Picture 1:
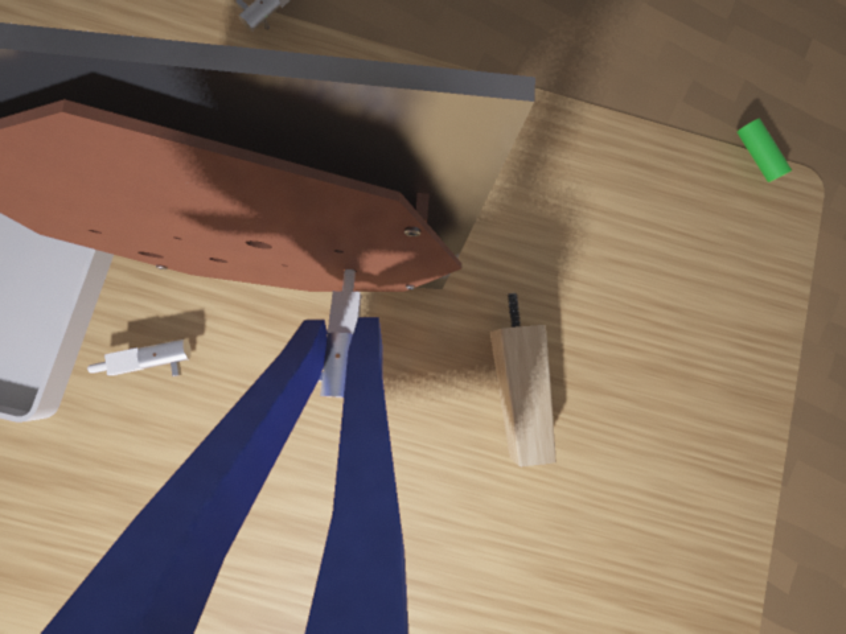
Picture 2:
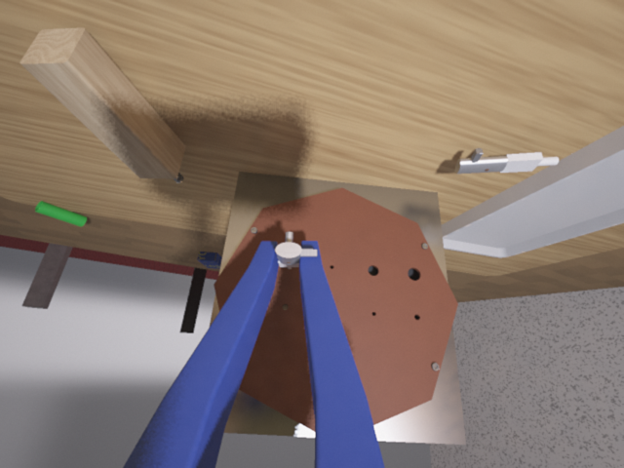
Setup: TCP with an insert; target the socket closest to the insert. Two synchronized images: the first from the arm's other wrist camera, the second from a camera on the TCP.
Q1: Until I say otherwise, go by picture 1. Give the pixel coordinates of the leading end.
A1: [350, 271]
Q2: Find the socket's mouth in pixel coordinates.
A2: [350, 270]
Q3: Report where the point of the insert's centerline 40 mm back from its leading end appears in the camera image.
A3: [337, 374]
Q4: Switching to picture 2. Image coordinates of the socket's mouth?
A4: [289, 263]
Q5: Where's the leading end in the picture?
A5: [289, 265]
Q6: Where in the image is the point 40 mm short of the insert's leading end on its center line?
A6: [288, 253]
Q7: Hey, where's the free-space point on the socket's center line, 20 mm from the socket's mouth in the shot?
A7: [289, 253]
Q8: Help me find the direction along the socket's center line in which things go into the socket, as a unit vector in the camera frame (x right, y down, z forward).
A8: [-0.09, 0.35, 0.93]
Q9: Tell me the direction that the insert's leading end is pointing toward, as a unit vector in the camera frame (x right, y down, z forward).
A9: [-0.08, 0.23, 0.97]
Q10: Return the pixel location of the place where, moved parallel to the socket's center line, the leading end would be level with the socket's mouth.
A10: [289, 265]
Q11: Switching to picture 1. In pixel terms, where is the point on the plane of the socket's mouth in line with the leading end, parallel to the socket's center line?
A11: [350, 270]
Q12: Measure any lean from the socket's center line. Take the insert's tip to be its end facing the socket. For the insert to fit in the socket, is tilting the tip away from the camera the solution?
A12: No
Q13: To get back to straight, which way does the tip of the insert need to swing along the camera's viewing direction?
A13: Toward the camera
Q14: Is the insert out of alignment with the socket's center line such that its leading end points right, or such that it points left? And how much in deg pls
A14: right, 1°
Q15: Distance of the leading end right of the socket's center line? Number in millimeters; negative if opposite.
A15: -0.2
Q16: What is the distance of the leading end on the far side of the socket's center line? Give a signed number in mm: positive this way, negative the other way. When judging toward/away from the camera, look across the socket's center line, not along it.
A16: -1.3
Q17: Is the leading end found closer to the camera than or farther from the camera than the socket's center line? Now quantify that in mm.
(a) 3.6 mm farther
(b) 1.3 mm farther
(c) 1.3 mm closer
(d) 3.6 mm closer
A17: c
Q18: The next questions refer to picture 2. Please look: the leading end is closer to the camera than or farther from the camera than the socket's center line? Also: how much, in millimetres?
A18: closer, 1.4 mm
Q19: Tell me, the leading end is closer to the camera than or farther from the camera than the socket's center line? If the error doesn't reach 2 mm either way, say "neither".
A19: neither
